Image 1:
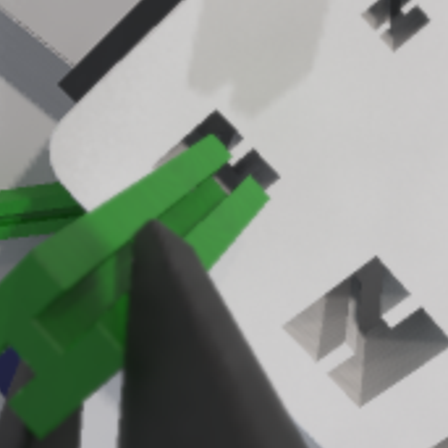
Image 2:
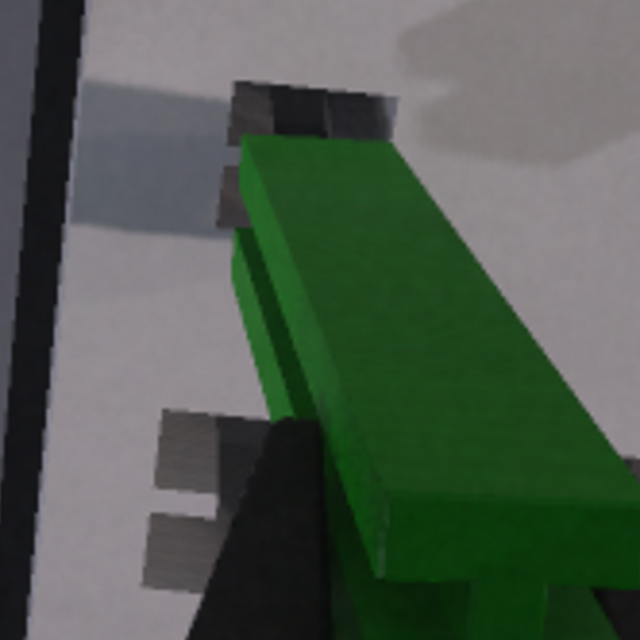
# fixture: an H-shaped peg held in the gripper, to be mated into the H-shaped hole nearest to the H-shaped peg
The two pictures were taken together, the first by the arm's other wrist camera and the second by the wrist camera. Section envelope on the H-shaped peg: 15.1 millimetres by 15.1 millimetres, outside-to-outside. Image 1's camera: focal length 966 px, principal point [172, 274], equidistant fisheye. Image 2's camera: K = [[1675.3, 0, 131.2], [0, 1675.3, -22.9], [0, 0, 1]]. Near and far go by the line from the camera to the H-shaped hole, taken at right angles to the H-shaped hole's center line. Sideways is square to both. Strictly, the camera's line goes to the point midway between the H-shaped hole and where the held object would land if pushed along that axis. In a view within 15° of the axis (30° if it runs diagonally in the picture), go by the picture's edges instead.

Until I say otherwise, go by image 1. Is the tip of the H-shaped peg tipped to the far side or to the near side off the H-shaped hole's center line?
Far side
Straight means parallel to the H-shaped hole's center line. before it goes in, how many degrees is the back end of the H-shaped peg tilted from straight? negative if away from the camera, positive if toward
+6°
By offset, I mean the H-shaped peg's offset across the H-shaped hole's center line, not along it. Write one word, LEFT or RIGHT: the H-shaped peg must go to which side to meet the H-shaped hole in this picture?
LEFT
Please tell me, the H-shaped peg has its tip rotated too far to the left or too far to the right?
Too far to the right.
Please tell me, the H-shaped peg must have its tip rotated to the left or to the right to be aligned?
To the left.
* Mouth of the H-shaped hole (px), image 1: [215, 172]
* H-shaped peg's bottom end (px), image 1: [211, 193]
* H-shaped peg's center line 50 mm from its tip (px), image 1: [118, 275]
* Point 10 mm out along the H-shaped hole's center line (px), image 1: [205, 191]
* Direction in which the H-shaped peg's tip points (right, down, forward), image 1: [0.28, -0.29, 0.92]
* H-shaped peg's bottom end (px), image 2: [310, 209]
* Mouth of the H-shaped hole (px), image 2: [306, 163]
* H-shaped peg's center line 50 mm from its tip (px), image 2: [410, 421]
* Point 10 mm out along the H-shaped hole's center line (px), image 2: [312, 205]
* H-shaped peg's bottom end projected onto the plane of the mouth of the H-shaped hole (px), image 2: [304, 173]
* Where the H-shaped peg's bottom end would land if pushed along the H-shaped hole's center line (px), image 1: [219, 176]
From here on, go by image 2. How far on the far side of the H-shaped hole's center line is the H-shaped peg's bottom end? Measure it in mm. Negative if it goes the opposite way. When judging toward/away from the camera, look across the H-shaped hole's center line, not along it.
1.1
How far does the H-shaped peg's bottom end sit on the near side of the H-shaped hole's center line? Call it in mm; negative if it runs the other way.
-1.1
